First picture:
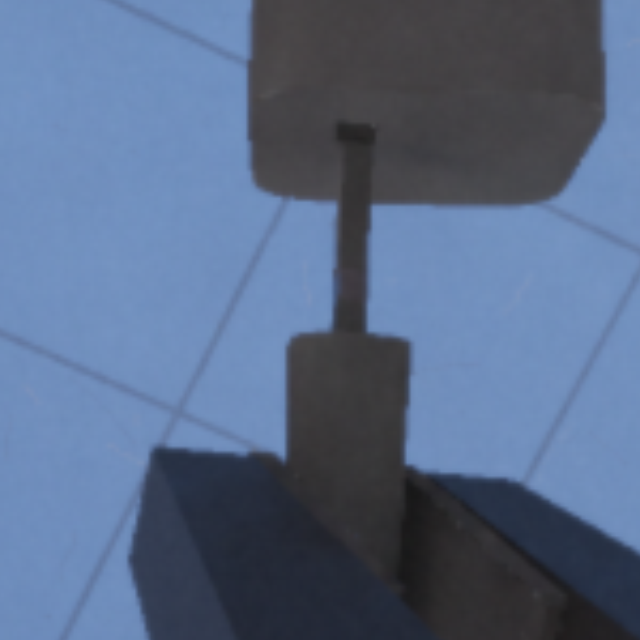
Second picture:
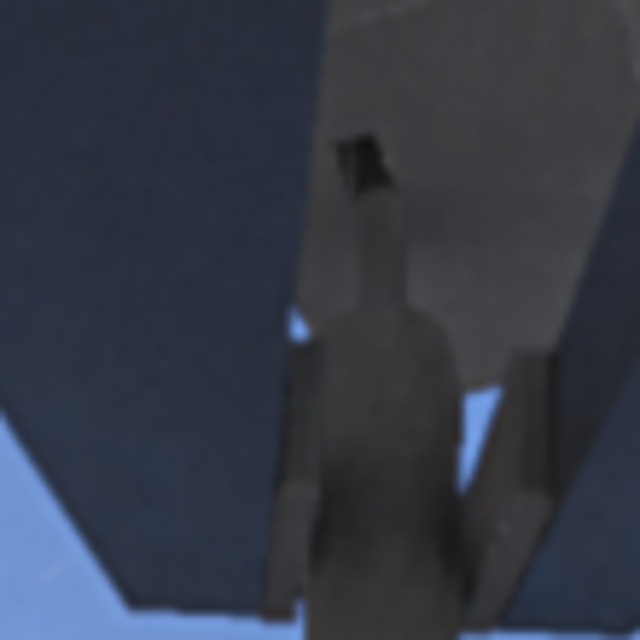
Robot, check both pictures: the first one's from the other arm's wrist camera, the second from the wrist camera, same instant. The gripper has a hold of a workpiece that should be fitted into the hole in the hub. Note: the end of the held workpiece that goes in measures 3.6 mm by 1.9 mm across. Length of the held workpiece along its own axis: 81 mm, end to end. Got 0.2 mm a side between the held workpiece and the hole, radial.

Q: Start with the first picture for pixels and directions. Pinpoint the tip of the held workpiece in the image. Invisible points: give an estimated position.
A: (355, 148)
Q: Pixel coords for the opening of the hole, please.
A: (355, 132)
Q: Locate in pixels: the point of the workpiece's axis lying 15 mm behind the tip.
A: (347, 374)
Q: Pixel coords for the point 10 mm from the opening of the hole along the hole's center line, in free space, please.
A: (352, 284)
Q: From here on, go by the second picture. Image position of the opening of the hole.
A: (363, 168)
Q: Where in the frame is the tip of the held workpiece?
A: (383, 213)
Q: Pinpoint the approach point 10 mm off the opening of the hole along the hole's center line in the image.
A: (365, 291)
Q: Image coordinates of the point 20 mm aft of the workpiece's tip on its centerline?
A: (384, 473)
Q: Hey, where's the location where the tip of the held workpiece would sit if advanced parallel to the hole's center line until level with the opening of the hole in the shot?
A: (383, 211)
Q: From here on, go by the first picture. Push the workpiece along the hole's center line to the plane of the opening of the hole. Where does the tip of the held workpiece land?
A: (355, 146)
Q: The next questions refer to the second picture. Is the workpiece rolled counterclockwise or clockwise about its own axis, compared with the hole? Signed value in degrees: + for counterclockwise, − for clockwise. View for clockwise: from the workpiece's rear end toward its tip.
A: -4
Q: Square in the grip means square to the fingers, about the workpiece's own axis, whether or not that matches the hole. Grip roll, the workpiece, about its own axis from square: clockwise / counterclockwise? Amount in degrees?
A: 19° counterclockwise
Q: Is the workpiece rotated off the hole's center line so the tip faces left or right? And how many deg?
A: 1° right
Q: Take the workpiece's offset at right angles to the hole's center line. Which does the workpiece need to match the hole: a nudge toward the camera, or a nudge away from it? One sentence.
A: It needs a nudge toward the camera.
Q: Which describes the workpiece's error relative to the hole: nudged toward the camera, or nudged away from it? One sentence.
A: It's nudged away from the camera.
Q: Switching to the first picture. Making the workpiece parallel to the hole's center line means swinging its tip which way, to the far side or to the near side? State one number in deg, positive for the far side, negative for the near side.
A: 0
